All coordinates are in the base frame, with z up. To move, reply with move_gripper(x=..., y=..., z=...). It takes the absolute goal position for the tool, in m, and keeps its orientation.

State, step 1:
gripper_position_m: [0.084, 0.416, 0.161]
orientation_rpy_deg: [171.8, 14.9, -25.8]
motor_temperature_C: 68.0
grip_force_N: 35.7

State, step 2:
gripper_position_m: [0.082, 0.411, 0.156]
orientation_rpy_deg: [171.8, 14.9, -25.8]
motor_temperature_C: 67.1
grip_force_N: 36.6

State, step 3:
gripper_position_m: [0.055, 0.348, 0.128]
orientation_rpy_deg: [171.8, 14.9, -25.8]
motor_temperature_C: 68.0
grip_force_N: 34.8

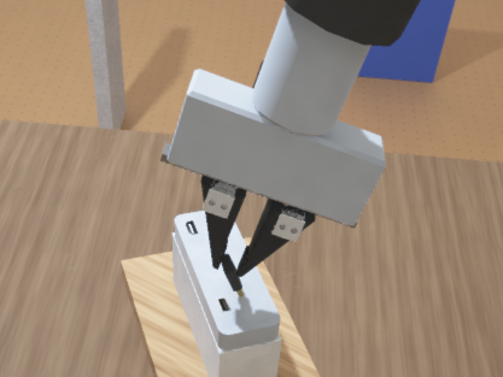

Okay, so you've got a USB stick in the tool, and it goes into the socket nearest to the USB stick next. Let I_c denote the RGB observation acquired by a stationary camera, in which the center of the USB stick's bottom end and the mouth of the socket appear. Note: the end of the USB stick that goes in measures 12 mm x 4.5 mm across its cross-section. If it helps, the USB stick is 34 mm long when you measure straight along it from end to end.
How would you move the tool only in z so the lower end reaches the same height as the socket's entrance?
move_gripper(x=0.055, y=0.348, z=0.124)
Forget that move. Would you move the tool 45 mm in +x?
move_gripper(x=0.100, y=0.348, z=0.128)
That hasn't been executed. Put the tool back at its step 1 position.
move_gripper(x=0.084, y=0.416, z=0.161)
